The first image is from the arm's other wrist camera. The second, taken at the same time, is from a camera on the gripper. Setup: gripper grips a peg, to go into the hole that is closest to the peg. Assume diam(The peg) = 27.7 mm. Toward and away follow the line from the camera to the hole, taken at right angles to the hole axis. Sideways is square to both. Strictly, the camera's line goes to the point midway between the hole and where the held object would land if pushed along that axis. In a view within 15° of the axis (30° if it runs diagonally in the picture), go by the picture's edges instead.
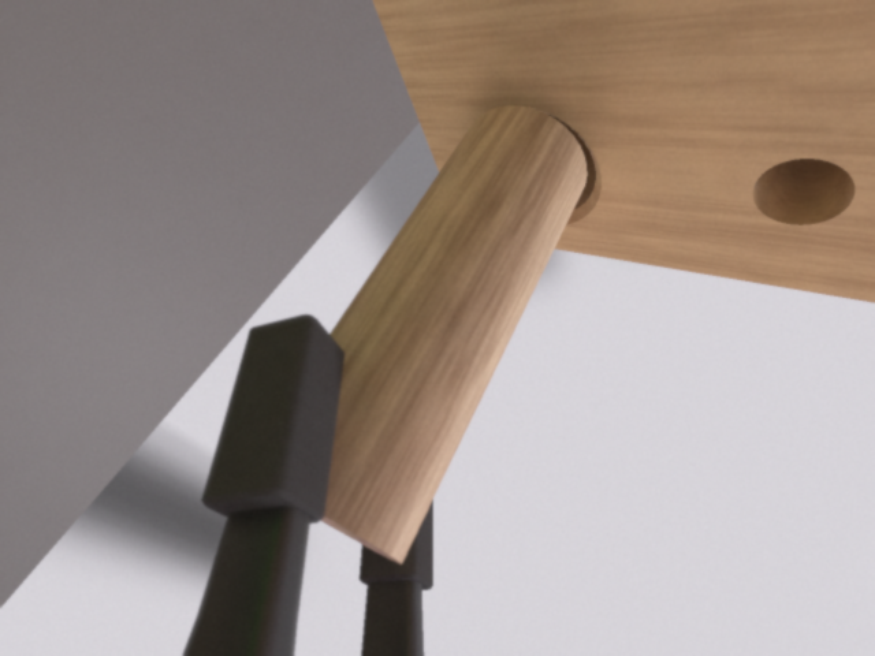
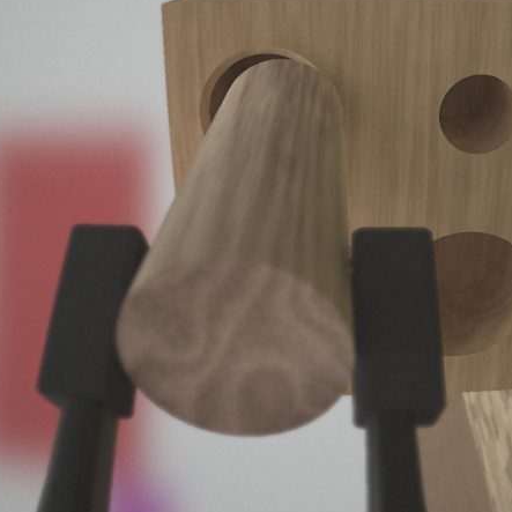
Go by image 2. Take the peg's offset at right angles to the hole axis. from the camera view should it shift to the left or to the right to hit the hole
to the left

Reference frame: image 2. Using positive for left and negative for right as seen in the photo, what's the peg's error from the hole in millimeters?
-4 mm

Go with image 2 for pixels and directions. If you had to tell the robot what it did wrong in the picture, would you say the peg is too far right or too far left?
I'd say it's too far right.

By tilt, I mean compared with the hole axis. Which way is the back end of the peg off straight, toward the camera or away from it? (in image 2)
Away from the camera, by 4°.

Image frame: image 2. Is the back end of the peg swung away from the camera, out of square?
Yes

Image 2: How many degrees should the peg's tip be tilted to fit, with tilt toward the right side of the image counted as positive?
2°

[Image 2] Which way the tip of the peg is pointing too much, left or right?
It points too much to the left.
